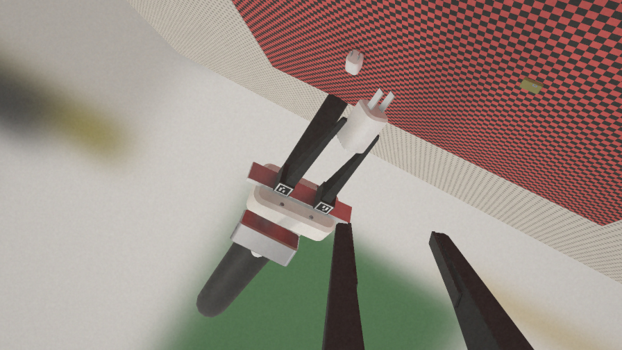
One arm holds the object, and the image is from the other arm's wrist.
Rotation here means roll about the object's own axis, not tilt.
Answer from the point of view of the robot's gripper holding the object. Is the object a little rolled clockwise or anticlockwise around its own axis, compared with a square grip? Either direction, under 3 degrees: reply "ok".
Clockwise
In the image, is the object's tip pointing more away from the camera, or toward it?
Toward
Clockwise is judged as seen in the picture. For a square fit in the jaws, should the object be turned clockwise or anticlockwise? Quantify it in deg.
28 degrees clockwise
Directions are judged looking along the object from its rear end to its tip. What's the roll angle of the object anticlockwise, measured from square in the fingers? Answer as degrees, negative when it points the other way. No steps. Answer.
-28
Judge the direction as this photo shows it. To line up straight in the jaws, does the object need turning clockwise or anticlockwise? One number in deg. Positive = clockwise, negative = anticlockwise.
28
